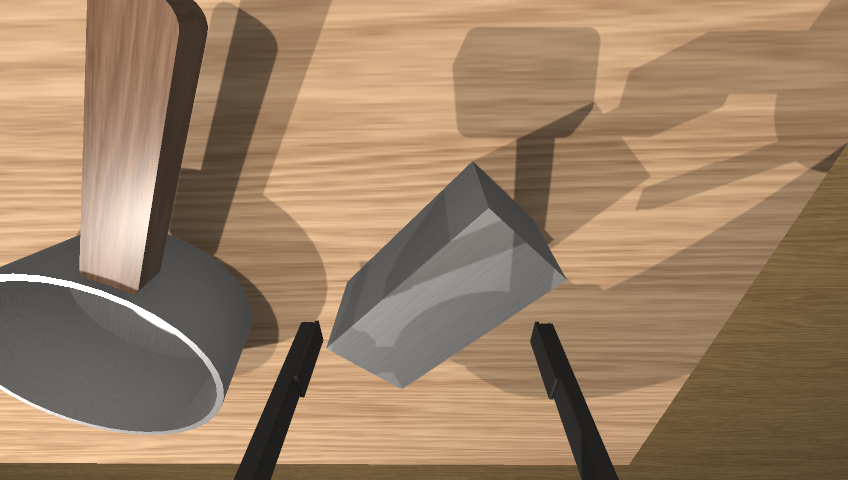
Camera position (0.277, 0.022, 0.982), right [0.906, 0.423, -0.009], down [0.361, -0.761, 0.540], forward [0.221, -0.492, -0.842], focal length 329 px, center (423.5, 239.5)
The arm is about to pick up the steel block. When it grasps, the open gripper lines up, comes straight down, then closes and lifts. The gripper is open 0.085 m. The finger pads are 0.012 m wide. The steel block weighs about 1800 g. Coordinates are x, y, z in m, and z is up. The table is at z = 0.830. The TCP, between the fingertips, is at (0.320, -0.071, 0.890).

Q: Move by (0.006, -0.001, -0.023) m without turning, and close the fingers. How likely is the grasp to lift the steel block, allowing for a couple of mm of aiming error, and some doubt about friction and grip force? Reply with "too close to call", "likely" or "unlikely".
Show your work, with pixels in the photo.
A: Open fingertips: (347, 298) and (528, 299)
Their height above the table: 0.038 m
Way in: clear.
The fingers overlap it by 0.011 m from their tips.
They meet a corner or a slope.
That's too steep for friction to hold.
Answer: unlikely
